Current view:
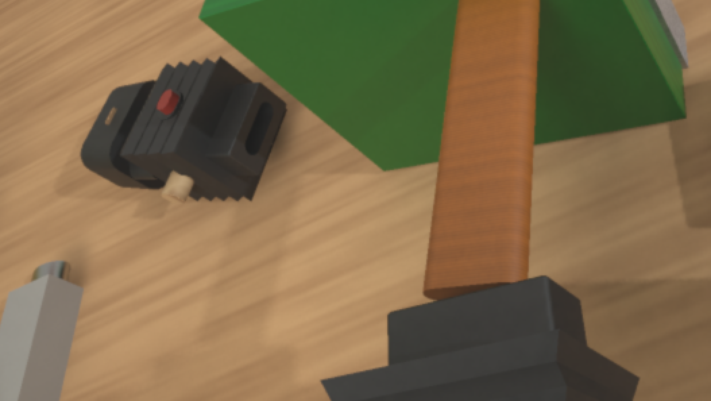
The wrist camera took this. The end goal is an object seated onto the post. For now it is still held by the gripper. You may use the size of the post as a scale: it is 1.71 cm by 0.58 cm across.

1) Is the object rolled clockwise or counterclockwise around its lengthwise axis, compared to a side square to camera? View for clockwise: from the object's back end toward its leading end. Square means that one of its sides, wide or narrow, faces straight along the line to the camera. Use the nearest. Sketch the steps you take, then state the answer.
Across its leading end, its midline runs from (409, 323) to (565, 287)
Square to the camera, that would run from (397, 313) to (570, 298)
So it's rolled about 24° counterclockwise
Answer: counterclockwise

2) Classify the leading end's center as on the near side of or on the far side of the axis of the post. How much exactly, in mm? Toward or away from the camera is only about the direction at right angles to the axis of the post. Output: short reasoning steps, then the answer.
Leading end at (484, 305), post at (474, 292)
Gap along the axis ≈ 3.1 mm
Pushed straight on, it lands at (485, 284)
Its miss has a component of 8.8 px to the near side
Scale that way ≈ 2.29 px/mm
Offset = 8.8 / 2.29 = 3.8 mm
Answer: 3.8 mm to the near side

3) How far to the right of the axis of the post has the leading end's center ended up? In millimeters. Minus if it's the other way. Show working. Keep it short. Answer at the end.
Leading end at (484, 305), post at (474, 292)
Gap along the axis ≈ 3.1 mm
Pushed straight on, it lands at (485, 284)
Its miss has a component of 11.2 px right
Scale that way ≈ 6.75 px/mm
Offset = 11.2 / 6.75 = 1.7 mm
Answer: 1.7

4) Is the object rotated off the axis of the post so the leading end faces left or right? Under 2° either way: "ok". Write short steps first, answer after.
Leading end at (484, 305)
10 mm back along its center line: (490, 379)
If it were straight, that would be at (478, 379)
The difference has a component of 11.7 px right
At about 7.36 px/mm, that's 11.7 / 7.36 = 1.6 mm
Its back end leans asin(1.6 / 10) = 9° that way, so its leading end points left
Answer: left

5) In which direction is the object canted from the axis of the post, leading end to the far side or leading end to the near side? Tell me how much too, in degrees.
1° to the near side

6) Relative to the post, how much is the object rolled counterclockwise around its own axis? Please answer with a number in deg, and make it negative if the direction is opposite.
-1
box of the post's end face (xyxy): [423, 282, 527, 301]
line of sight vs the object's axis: 73°
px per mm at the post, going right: 6.7
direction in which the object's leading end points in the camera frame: [-0.08, -0.81, 0.58]
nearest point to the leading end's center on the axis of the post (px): (472, 313)
